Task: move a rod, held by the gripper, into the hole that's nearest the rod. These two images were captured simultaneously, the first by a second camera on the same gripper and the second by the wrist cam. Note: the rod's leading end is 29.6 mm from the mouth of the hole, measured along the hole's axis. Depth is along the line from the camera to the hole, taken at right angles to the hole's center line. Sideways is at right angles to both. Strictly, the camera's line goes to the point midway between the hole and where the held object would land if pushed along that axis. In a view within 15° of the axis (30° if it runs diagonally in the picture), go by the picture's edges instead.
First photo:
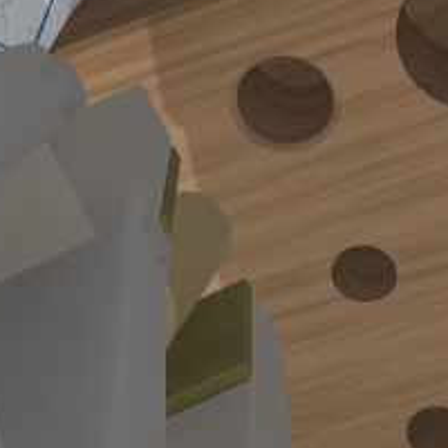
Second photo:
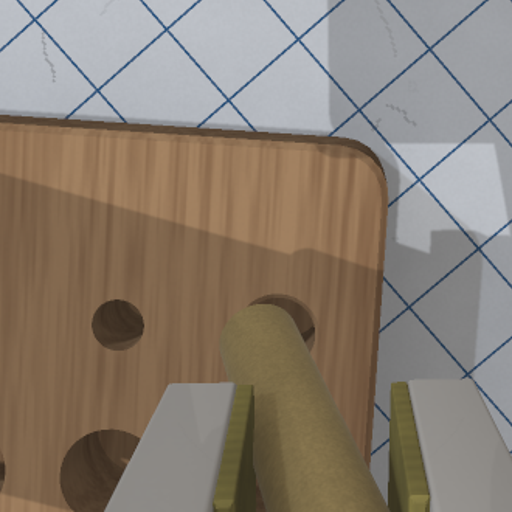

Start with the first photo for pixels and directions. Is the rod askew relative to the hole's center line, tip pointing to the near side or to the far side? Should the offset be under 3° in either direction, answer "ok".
far side

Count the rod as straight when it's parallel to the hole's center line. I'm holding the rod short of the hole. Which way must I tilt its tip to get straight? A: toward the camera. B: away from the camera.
A

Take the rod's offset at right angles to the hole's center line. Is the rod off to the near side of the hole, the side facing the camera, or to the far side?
far

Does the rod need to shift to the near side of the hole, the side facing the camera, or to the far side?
near

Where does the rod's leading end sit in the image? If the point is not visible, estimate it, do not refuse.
[187, 234]

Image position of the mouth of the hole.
[284, 103]

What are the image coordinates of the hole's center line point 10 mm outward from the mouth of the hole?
[277, 136]

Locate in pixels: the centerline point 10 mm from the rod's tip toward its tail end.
[175, 248]

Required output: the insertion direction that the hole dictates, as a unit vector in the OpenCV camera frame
[0.11, -0.32, 0.94]

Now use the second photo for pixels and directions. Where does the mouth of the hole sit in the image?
[277, 335]

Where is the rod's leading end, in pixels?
[257, 335]

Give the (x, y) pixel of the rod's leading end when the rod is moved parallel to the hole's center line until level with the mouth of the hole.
[280, 281]

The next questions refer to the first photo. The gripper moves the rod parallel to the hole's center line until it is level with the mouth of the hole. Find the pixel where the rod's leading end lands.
[220, 126]
